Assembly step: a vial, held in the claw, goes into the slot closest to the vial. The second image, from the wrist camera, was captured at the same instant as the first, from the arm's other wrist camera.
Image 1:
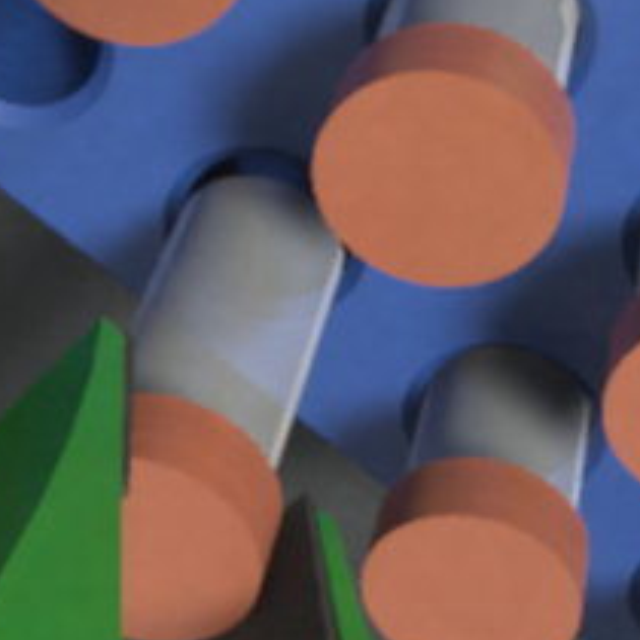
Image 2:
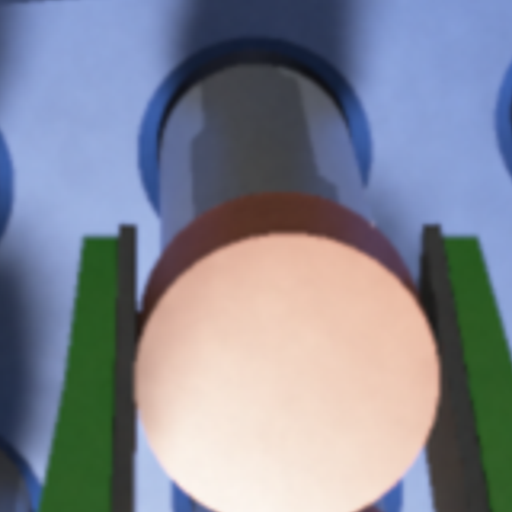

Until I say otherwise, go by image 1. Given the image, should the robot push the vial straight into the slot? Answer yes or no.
Yes. It's lined up and straight, so push it straight in.
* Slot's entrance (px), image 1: (264, 236)
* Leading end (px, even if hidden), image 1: (260, 242)
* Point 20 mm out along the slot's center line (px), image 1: (216, 356)
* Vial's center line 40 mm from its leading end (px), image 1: (157, 506)
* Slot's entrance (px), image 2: (254, 151)
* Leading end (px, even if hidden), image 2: (255, 154)
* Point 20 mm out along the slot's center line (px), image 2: (266, 234)
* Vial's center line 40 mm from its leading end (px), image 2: (281, 345)
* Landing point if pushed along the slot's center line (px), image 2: (254, 150)
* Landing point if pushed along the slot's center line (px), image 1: (263, 237)
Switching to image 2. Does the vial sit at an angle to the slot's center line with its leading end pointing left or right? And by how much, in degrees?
0°
